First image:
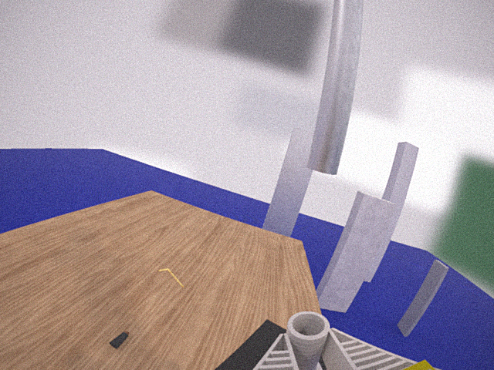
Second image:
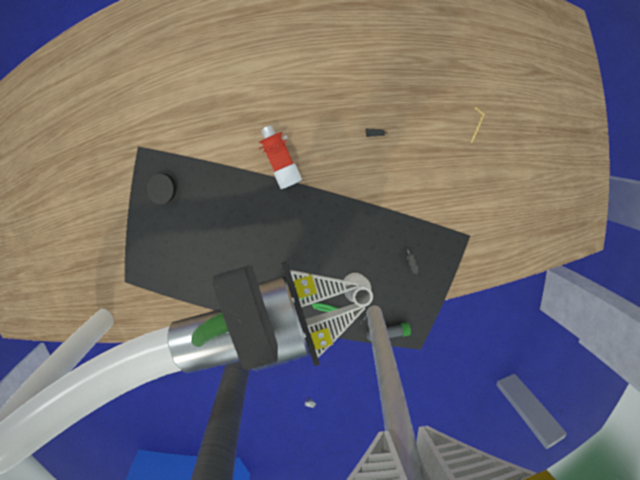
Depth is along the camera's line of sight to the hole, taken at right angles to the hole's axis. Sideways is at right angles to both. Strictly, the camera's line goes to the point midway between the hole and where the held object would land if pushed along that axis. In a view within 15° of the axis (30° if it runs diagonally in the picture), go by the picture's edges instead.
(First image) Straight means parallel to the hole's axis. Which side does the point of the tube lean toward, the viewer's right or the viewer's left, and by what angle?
The viewer's left, 12°
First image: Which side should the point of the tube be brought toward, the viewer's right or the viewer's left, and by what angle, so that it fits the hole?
The viewer's right, 12°
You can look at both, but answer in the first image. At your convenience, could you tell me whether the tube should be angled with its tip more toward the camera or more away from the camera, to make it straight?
Toward
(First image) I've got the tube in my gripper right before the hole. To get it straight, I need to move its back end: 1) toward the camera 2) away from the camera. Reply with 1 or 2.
2
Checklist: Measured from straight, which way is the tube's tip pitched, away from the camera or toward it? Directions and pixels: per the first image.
The tip is pitched 3° away from the camera.
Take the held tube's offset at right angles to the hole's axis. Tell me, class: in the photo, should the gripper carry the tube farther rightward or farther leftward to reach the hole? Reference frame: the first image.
It should carry it farther rightward.
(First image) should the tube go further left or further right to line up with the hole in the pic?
further right
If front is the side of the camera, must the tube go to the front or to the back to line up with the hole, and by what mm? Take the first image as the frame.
To the back, 1.2 mm.
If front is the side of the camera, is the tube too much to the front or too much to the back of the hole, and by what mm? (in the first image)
Too much to the front, 1.2 mm.
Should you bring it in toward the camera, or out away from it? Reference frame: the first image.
Out away from it
